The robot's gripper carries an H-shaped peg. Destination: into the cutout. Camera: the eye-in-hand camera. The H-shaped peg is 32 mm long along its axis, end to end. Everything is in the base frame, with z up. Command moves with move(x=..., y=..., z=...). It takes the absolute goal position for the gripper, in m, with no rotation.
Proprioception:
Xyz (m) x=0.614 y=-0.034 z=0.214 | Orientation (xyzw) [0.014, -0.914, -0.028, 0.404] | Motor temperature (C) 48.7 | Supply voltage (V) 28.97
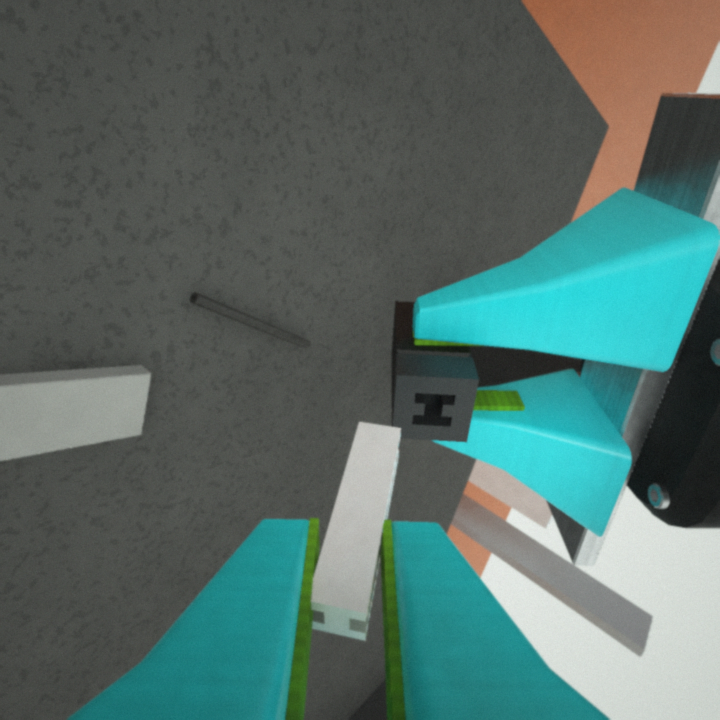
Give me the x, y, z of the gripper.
x=0.614 y=-0.034 z=0.214
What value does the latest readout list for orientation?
[0.014, -0.914, -0.028, 0.404]
